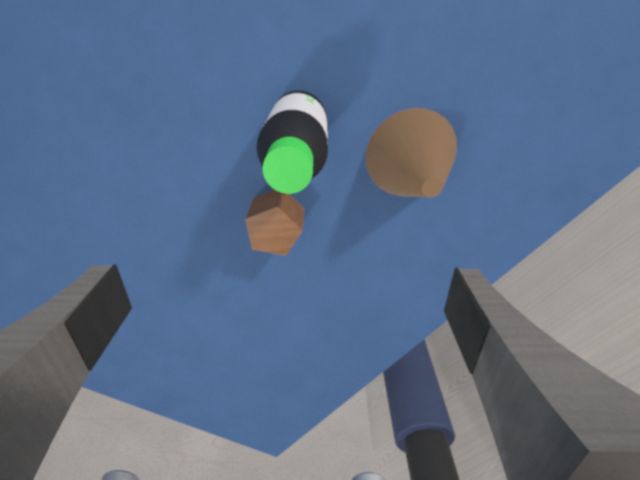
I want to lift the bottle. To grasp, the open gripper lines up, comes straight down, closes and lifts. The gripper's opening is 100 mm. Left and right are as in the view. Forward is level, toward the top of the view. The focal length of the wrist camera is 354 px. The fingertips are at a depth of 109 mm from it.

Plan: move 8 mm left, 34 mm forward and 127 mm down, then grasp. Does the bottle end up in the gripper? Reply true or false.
false

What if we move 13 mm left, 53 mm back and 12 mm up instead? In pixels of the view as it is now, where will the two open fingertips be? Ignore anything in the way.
[115, 423] and [392, 425]

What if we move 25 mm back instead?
[146, 342] and [434, 345]

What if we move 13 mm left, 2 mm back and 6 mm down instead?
[95, 279] and [401, 282]

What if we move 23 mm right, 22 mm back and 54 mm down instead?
[241, 249] and [454, 251]

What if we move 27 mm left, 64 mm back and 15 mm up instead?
[84, 447] and [355, 449]

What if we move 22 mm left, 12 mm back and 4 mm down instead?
[76, 308] and [373, 310]

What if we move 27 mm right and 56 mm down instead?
[244, 205] and [470, 207]
